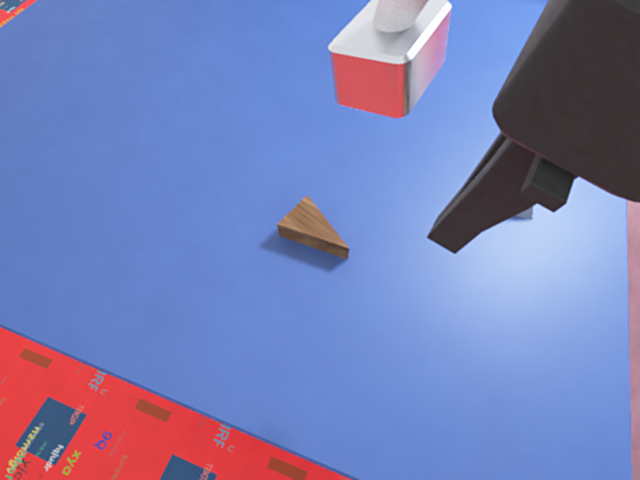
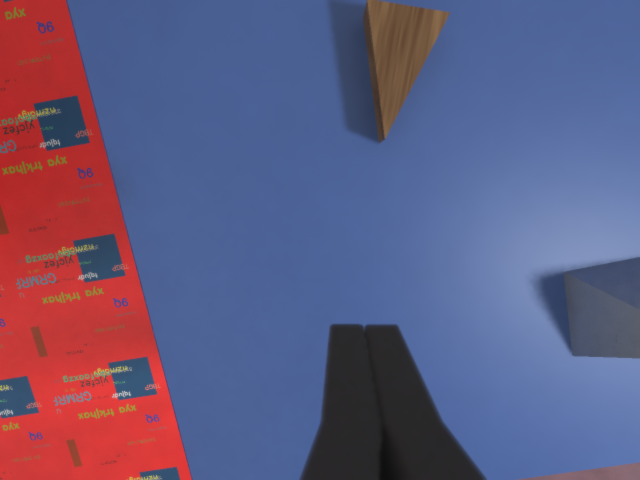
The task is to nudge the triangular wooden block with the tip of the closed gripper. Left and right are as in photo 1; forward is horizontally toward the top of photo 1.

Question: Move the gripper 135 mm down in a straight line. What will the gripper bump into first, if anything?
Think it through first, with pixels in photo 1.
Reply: Path of the gripper's tip: (446, 234) to (403, 316)
Height above the table: 130 mm to -5 mm
After 129 mm, a finger hits the table at (418, 312).
Answer: The table
